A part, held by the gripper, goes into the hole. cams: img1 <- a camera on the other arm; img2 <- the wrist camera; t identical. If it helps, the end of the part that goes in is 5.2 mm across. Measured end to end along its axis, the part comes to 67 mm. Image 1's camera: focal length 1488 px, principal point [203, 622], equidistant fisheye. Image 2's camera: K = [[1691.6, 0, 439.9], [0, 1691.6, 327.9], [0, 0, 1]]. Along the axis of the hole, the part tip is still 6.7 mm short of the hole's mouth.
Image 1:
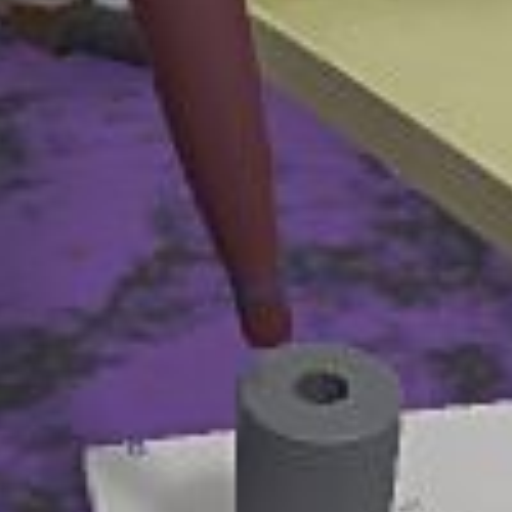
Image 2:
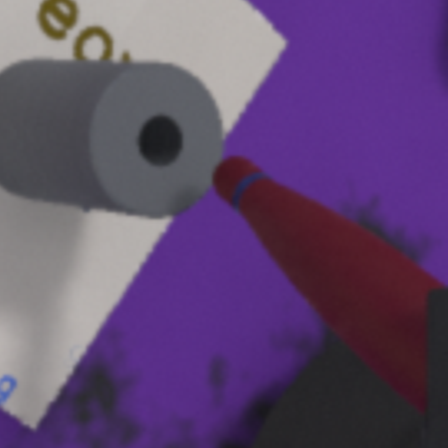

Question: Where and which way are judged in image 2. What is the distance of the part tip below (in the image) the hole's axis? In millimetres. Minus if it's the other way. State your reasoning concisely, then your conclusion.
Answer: Tip at [229, 173], hole at [160, 141]
Gap along the axis ≈ 6.7 mm
Pushed straight in, it lands at [195, 169]
Its miss has a component of 24.9 px toward the bottom of the picture
Scale that way ≈ 8.97 px/mm
Offset = 24.9 / 8.97 = 2.8 mm
Final answer: 2.8

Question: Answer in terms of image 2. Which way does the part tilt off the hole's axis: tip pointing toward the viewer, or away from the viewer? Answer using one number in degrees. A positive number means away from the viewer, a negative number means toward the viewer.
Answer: 1

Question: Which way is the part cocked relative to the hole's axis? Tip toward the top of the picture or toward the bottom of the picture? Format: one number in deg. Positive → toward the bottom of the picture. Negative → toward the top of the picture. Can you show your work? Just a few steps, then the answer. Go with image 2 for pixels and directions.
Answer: Tip at [229, 173]
30 mm back along its center line: [377, 300]
If it were straight, that would be at [403, 193]
The difference has a component of 109.8 px toward the bottom of the picture
At about 10.26 px/mm, that's 109.8 / 10.26 = 10.7 mm
Its tail end leans asin(10.7 / 30) = 21° that way, so its tip points toward the top of the picture
Final answer: -21

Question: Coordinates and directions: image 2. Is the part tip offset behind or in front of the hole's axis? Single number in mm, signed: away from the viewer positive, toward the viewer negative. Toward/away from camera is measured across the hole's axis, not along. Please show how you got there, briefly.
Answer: Image 2: tip at [229, 173], hole at [160, 141]
Image 1: tip at [270, 341], hole at [321, 387]
Let g be the gap along the axis, d the offset away from image 2's camera, and s the offset downward in image 2
s ≈ 2.8 mm
In image 2 it looks 7.7 mm out along the axis: 0.53 g + 0.85 d - 0.01 s = 7.7
In image 1 it looks 4.3 mm out along the axis: 0.81 g - 0.44 d + 0.39 s = 4.3
Solving: g = 6.6 mm, d = 4.9 mm
Final answer: 4.9

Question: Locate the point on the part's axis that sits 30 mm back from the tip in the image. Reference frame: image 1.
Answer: [200, 50]

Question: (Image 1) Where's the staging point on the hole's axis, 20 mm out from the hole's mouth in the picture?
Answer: [331, 220]

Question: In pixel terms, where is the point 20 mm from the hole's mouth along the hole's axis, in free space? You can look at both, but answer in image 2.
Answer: [265, 150]

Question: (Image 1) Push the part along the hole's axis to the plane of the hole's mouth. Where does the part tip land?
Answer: [268, 394]

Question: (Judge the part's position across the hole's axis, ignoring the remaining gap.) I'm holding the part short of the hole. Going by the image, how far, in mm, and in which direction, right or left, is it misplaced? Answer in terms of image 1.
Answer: 5.4 mm, left

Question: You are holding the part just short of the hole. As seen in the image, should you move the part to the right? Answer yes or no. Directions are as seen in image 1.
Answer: Yes
